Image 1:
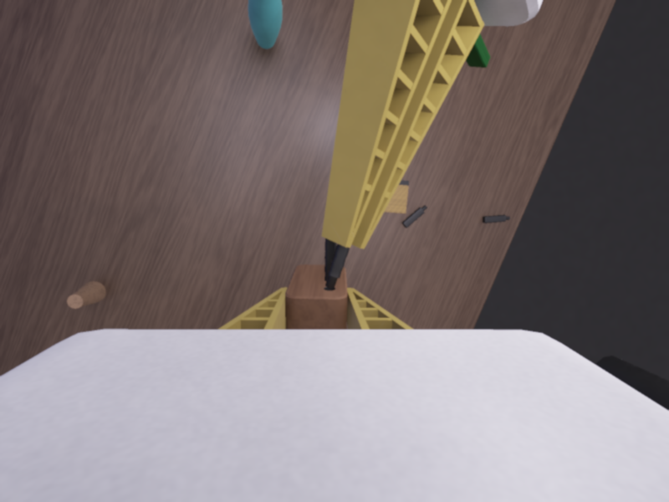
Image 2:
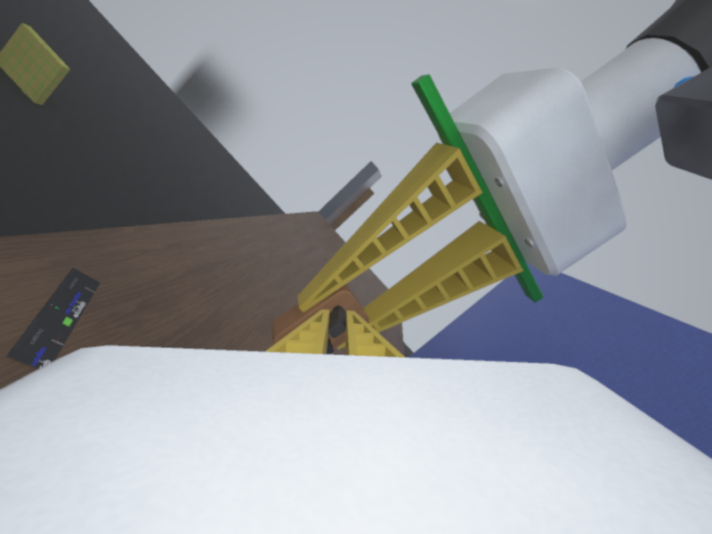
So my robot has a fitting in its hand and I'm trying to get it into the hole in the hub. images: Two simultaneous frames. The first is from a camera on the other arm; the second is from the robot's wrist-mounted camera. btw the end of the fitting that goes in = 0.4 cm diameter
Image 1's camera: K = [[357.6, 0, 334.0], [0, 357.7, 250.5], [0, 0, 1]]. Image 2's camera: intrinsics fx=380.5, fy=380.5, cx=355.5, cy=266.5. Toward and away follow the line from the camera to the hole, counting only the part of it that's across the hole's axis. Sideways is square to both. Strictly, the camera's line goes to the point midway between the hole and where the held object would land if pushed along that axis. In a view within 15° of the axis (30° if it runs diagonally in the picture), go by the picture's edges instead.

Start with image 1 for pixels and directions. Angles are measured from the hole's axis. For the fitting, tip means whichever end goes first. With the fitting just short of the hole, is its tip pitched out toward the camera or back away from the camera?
Out toward the camera
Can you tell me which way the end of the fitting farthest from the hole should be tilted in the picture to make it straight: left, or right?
Left
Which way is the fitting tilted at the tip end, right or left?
Left
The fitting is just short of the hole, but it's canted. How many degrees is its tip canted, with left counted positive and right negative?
+17°
